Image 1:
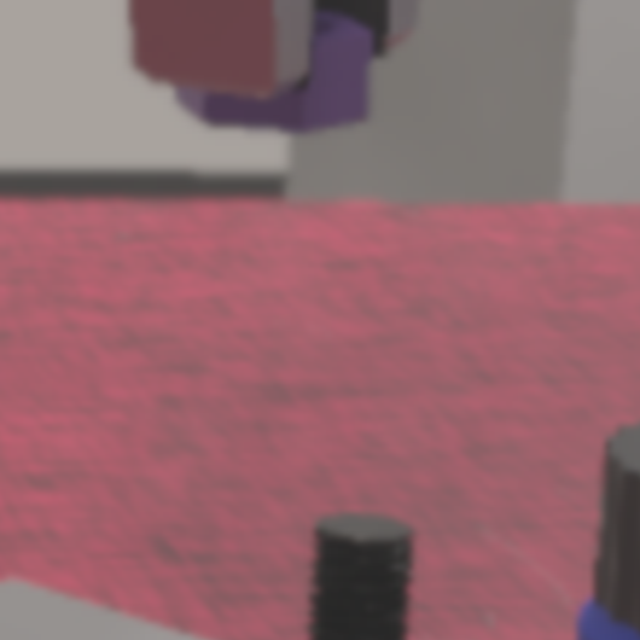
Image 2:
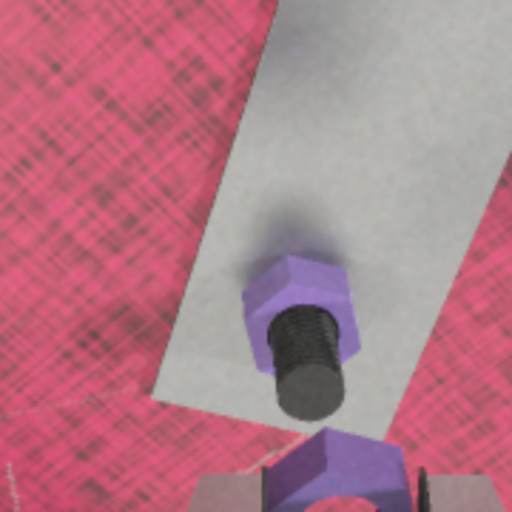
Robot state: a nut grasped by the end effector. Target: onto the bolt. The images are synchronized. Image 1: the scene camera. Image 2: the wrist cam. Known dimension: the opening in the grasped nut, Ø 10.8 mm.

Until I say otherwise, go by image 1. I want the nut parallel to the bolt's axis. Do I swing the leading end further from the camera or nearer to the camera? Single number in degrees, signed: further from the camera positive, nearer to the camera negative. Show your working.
If it were straight, the nut would be seen about 81° from end-on
It's seen about 78° from end-on
Its tail end leans 81 - 78 = 3° nearer to the camera, so its leading end points further from the camera
Answer: -3
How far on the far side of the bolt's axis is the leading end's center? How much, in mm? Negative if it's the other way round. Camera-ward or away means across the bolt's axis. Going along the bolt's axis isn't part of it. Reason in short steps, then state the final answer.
Image 1: leading end at (270, 113), bolt at (365, 525)
Image 2: leading end at (340, 487), bolt at (311, 395)
Let g be the gap along the axis, d the offset away from image 1's camera, and s the offset to the right in image 1
s ≈ -11.5 mm
In image 1 it looks 38.0 mm out along the axis: 0.97 g + 0.25 d = 38.0
In image 2 it looks 1.9 mm across the axis (right is positive): 0.96 d + 0.27 s = 1.9
Solving: g = 37.8 mm, d = 5.2 mm
Answer: +5.2
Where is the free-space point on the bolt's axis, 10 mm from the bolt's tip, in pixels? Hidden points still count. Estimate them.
(372, 422)
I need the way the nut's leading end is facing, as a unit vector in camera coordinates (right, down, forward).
[-0.02, 0.96, 0.27]
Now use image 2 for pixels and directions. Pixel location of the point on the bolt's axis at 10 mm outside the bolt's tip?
(316, 436)
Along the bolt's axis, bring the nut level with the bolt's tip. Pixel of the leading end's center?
(315, 318)
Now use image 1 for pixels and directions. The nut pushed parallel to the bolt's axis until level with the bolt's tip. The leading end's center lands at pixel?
(245, 503)
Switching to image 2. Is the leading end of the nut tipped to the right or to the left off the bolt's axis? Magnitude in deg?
Right, 3°
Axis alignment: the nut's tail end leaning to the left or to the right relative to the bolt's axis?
Left
